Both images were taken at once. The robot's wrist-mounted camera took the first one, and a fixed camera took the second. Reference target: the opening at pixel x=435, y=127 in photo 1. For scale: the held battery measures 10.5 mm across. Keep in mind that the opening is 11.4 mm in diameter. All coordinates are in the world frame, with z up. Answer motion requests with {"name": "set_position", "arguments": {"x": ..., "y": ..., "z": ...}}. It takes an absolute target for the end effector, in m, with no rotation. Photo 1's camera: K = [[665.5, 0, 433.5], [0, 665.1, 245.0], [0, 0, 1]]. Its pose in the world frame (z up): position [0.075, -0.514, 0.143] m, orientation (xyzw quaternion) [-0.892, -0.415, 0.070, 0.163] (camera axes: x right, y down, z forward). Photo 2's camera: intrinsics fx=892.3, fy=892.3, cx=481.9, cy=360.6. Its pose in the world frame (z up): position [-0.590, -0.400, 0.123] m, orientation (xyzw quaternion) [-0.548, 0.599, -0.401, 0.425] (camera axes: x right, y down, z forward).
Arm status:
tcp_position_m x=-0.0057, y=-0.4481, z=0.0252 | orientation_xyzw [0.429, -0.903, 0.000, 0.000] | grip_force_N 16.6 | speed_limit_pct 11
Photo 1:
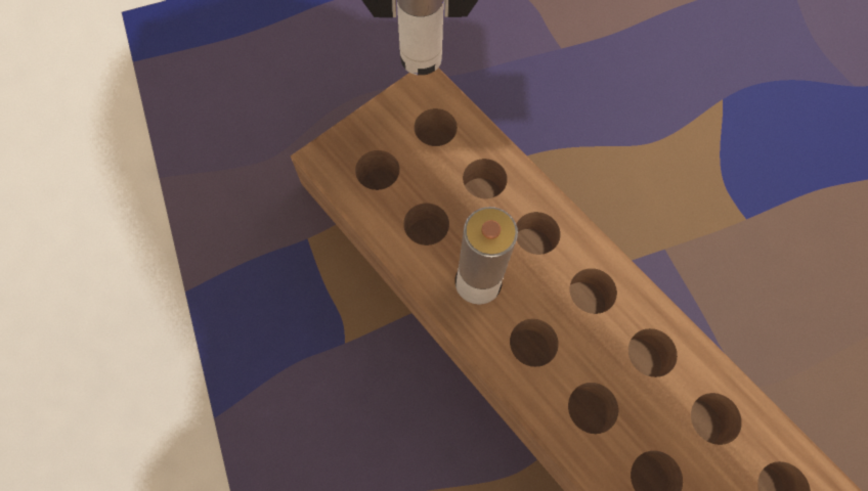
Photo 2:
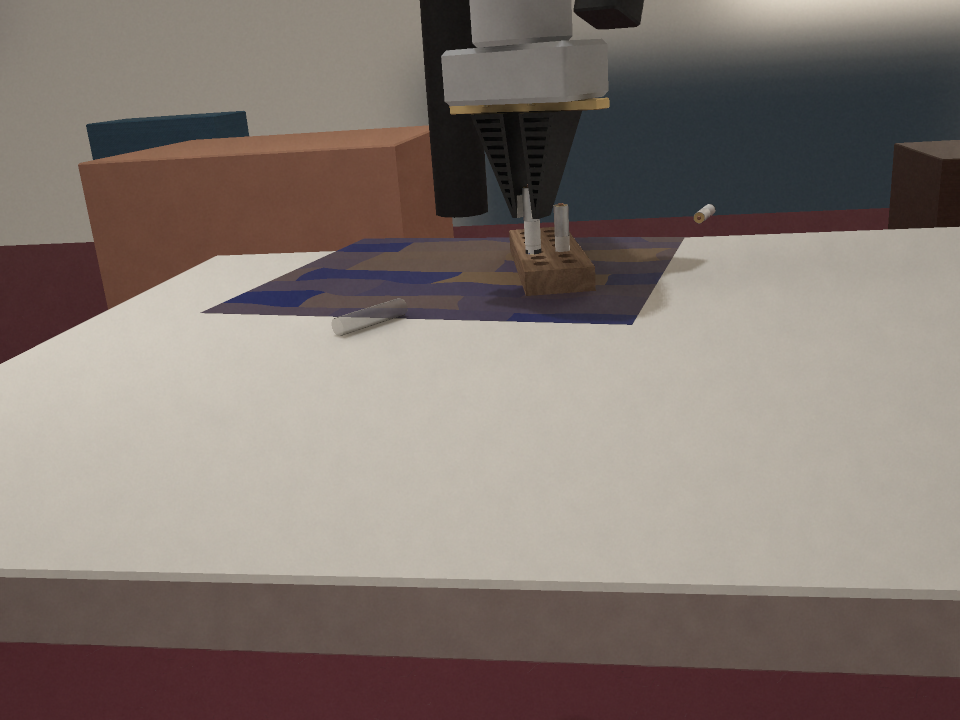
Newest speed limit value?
11%
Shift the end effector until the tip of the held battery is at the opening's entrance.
{"name": "set_position", "arguments": {"x": 0.0073, "y": -0.4541, "z": 0.0150}}
